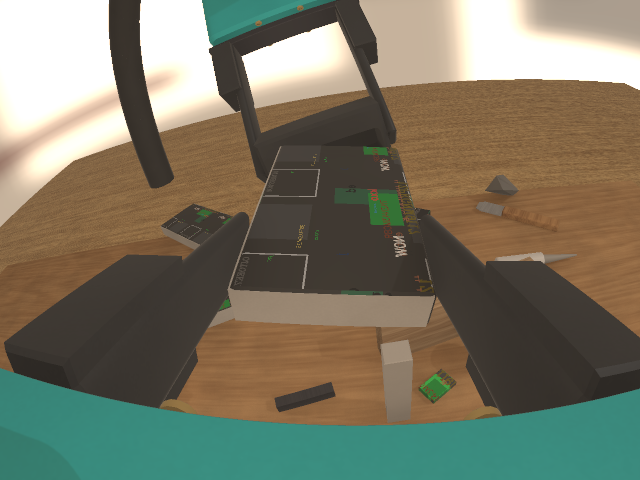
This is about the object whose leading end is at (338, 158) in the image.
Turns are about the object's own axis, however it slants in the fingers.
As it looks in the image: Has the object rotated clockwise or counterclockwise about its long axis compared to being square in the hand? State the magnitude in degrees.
0 degrees
